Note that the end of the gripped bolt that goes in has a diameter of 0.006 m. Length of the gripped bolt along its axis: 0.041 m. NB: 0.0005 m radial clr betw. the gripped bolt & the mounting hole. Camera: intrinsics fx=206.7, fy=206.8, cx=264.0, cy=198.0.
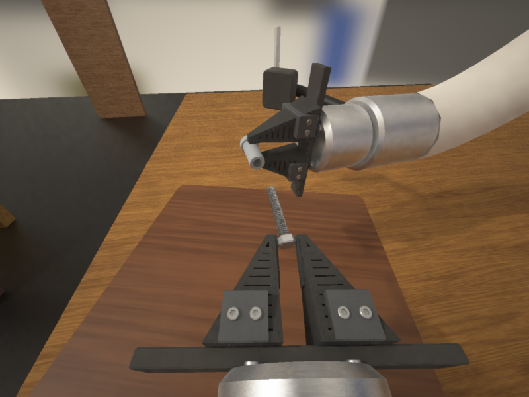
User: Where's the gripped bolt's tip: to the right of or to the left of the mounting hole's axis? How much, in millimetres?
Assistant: Right, 1.1 mm

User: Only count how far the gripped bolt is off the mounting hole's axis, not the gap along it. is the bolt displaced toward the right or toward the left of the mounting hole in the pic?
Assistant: toward the right

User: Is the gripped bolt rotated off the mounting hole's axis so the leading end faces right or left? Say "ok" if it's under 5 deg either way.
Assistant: Right

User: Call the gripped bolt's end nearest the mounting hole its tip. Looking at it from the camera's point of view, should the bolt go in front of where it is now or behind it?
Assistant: front

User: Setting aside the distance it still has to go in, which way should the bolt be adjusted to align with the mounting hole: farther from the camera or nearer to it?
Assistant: Nearer

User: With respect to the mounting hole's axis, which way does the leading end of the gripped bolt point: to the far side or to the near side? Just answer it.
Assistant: Near side
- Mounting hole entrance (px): (257, 163)
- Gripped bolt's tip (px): (270, 188)
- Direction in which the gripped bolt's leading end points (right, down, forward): [-0.20, -0.77, 0.61]
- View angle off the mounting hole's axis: 35 deg
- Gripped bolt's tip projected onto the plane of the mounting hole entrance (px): (260, 165)
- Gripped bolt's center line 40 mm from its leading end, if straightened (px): (292, 236)
